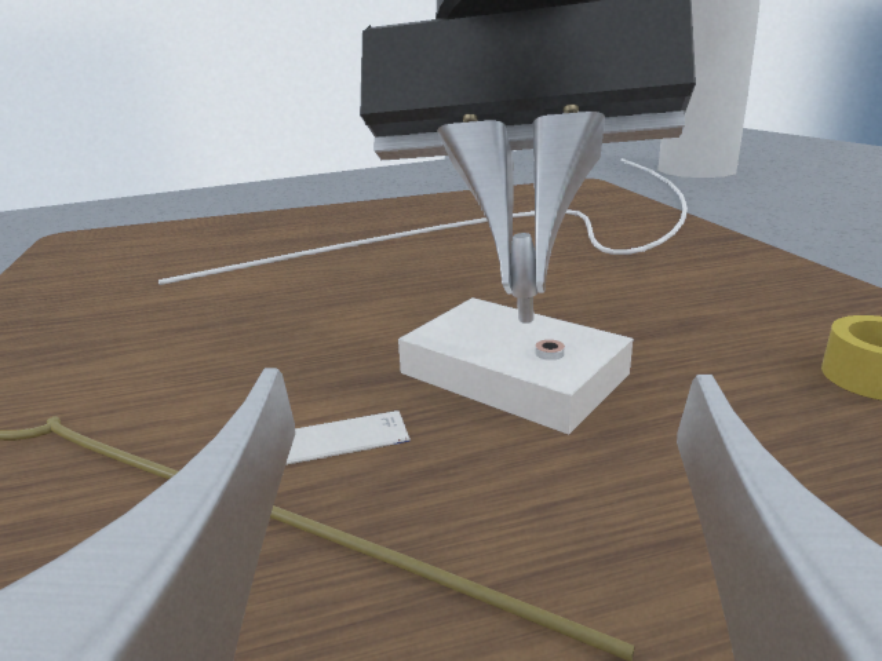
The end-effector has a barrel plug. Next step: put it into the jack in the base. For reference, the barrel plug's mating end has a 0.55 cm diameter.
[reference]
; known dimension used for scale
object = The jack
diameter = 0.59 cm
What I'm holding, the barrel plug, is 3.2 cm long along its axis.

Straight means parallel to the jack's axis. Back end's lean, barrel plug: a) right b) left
b
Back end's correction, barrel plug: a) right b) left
a
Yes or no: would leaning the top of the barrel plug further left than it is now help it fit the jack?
no
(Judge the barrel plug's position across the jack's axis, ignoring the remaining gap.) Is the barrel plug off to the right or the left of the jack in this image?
The left
